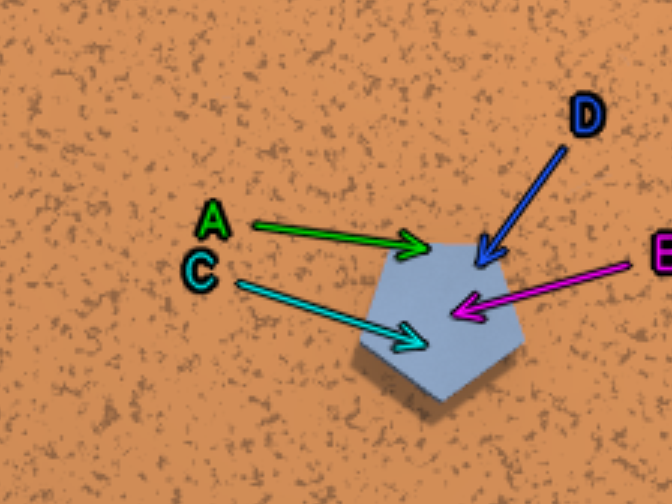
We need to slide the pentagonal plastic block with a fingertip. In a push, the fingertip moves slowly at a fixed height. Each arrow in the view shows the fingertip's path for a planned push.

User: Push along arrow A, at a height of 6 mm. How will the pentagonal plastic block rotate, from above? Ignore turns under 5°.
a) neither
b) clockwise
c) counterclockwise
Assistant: b
